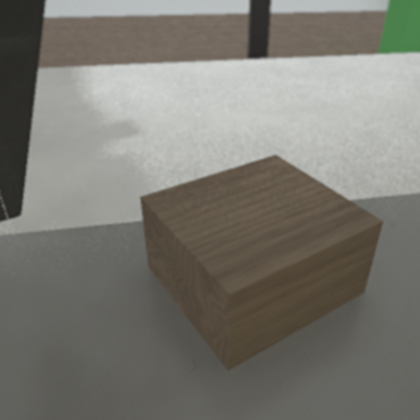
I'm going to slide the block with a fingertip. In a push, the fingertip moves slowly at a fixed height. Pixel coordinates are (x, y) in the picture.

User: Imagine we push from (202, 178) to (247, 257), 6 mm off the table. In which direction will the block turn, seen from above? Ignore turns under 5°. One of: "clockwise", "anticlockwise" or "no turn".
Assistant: no turn
